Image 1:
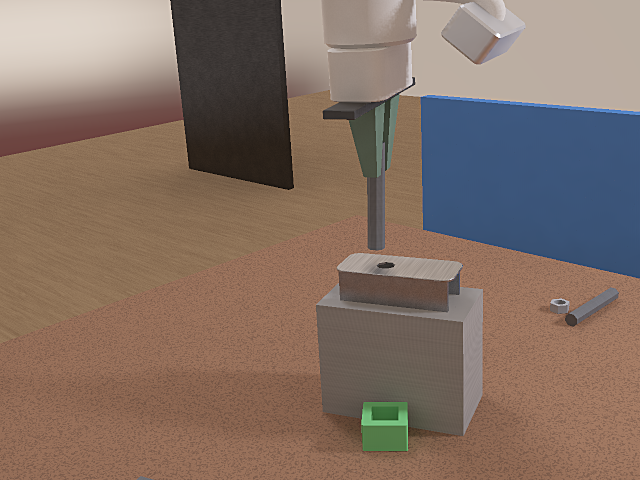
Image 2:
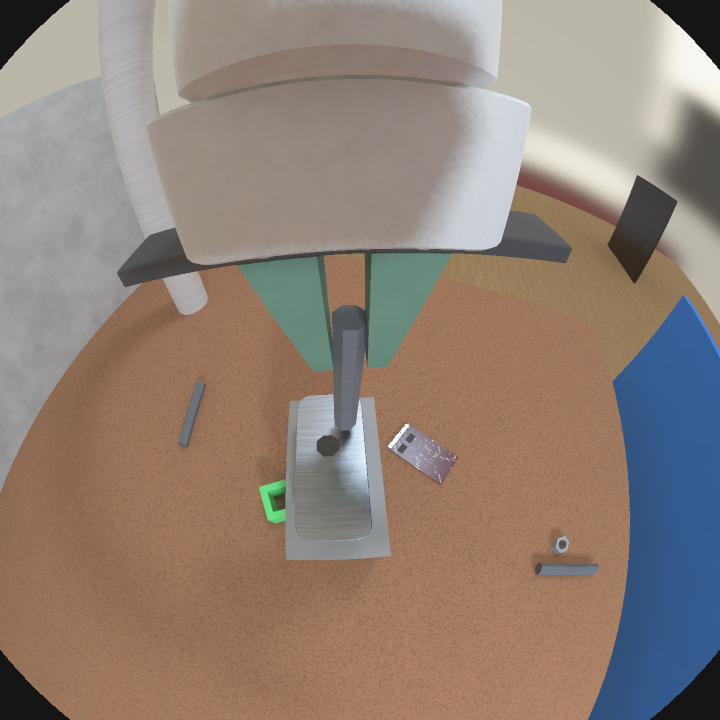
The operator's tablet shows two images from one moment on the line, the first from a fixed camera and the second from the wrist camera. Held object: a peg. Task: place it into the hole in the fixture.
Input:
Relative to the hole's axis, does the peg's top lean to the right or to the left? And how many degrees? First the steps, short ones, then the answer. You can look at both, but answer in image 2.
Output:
Lower end at (345, 420)
50 mm back along its center line: (347, 368)
If it were straight, that would be at (341, 366)
The difference has a component of 5.8 px to the right
At about 2.44 px/mm, that's 5.8 / 2.44 = 2.4 mm
Its top leans asin(2.4 / 50) = 3° that way, so its lower end points to the left
So: Right, 3 deg
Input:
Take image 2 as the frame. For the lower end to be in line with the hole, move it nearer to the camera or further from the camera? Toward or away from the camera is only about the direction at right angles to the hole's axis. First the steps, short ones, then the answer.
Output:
Image 2: lower end at (345, 420), hole at (327, 445)
Image 1: lower end at (376, 247), hole at (385, 265)
Let g be the gap along the axis, d the offset away from image 2's camera, and s the offset to the right in image 2
s ≈ 11.5 mm
In image 2 it looks 11.4 mm out along the axis: 0.37 g + 0.92 d - 0.09 s = 11.4
In image 1 it looks 13.1 mm out along the axis: 0.94 g + 0.08 d + 0.34 s = 13.1
Solving: g = 8.9 mm, d = 9.9 mm
So: Nearer
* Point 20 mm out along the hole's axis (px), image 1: (385, 239)
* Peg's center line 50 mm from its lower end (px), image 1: (376, 182)
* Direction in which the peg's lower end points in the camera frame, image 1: [0.02, 0.96, 0.28]
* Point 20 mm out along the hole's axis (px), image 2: (324, 431)
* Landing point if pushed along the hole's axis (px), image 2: (345, 427)
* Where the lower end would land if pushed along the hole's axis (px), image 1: (376, 259)
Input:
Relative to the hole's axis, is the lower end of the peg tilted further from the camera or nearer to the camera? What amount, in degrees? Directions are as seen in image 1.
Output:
Nearer, 2 deg
